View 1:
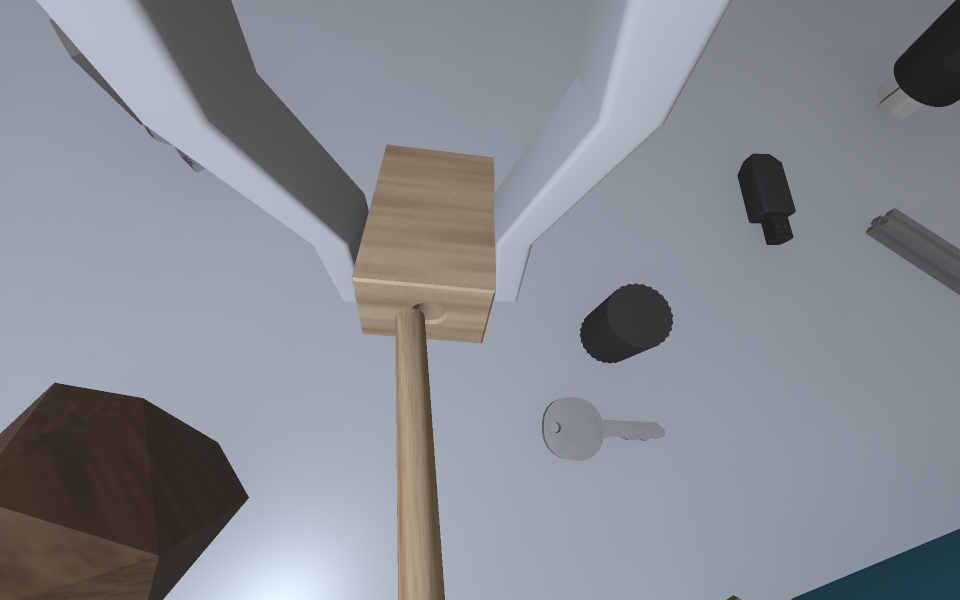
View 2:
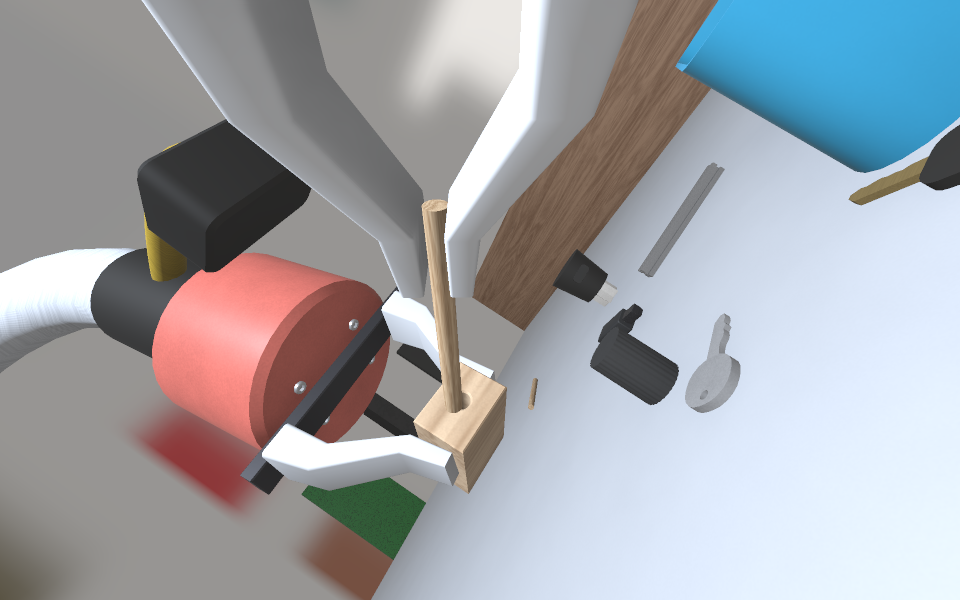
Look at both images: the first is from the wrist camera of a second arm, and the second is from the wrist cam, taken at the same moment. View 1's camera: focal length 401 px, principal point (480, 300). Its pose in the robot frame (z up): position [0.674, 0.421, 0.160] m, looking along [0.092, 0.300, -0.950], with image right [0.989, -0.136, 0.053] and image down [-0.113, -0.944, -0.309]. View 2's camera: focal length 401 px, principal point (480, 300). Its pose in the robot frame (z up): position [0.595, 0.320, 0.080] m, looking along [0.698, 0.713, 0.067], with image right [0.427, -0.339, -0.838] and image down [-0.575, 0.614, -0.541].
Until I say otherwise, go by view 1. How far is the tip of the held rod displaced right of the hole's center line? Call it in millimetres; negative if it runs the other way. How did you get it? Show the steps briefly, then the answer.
Tip at (410, 317), hole at (428, 313)
Gap along the axis ≈ 1.7 mm
Pushed straight in, it lands at (410, 311)
Its miss has a component of 17.9 px left
Scale that way ≈ 4.7 px/mm
Offset = 17.9 / 4.7 = 3.8 mm
=> -3.8
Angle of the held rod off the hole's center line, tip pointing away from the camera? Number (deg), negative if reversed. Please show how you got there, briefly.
If it were straight, the held rod would be seen about 57° from end-on
It's seen about 51° from end-on
Its back end leans 57 - 51 = 6° toward the camera, so its tip points away from the camera
=> 6
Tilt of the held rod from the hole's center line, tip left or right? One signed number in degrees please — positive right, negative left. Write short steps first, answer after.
Tip at (410, 317)
30 mm back along its center line: (415, 460)
If it were straight, that would be at (389, 466)
The difference has a component of 25.8 px right
At about 6.14 px/mm, that's 25.8 / 6.14 = 4.2 mm
Its back end leans asin(4.2 / 30) = 8° that way, so its tip points left
=> -8
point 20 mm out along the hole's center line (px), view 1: (419, 402)
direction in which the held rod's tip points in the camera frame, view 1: [-0.15, -0.75, 0.65]
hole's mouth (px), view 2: (461, 400)
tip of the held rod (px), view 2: (453, 405)
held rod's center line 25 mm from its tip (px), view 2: (449, 356)
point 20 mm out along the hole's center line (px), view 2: (457, 370)
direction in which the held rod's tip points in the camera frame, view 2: [0.02, 0.78, 0.63]
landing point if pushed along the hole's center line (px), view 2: (454, 407)
